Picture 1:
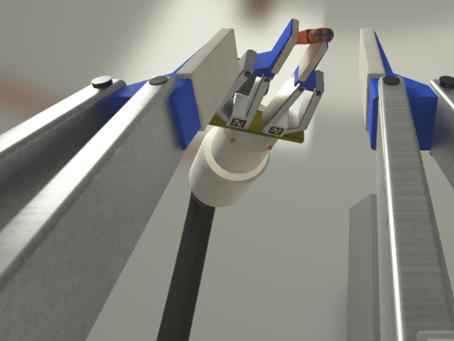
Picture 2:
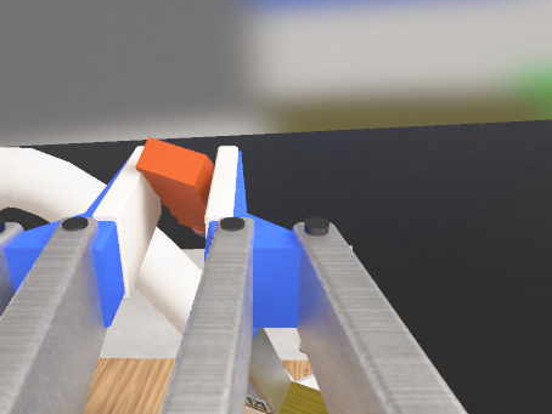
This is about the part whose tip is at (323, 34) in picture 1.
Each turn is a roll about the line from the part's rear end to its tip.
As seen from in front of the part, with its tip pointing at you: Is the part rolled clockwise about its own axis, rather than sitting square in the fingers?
no
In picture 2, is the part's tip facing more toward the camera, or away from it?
away
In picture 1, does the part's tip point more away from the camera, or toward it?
toward
